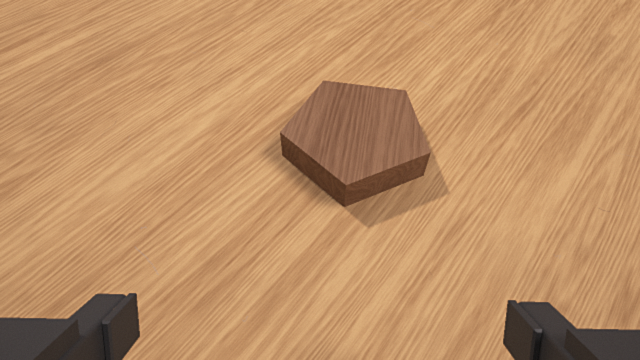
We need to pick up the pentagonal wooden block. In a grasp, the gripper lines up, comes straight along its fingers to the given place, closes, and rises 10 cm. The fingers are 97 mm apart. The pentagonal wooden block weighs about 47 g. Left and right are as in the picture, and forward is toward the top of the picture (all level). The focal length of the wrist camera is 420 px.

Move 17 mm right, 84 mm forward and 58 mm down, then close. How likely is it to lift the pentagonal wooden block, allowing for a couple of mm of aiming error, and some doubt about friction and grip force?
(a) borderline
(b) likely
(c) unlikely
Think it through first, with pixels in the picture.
Open fingertips: [257, 190] and [452, 193]
Their height above the table: 10 mm
Way in: clear.
The fingers overlap it by 7 mm from their tips.
They meet a corner or a slope.
That's too steep for friction to hold.
Answer: c

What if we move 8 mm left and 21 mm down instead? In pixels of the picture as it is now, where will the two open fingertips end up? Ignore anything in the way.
[135, 339] and [454, 345]

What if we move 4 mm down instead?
[141, 319] and [497, 326]
